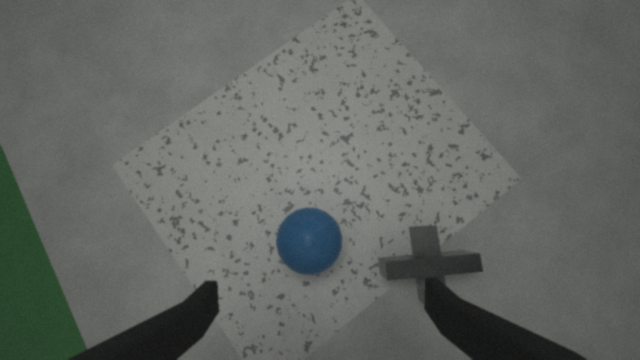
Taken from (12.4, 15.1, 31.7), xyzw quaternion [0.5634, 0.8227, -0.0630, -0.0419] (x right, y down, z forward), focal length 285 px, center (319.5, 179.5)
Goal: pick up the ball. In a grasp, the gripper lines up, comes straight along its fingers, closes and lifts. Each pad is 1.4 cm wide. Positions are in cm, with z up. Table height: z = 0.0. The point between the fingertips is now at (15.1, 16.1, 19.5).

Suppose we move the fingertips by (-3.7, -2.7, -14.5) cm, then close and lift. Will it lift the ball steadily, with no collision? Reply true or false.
false

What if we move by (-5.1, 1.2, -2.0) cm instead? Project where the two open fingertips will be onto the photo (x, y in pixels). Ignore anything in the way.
(297, 196) and (465, 194)

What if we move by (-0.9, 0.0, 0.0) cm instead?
(227, 274) and (431, 272)

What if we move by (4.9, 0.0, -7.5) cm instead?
(228, 342) and (358, 340)

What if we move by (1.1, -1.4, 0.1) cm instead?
(174, 311) and (384, 308)

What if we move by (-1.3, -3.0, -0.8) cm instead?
(174, 237) and (362, 234)

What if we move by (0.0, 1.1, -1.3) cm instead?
(251, 299) and (437, 296)

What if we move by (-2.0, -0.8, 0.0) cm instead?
(221, 243) and (422, 241)

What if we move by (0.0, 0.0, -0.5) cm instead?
(222, 294) and (420, 291)
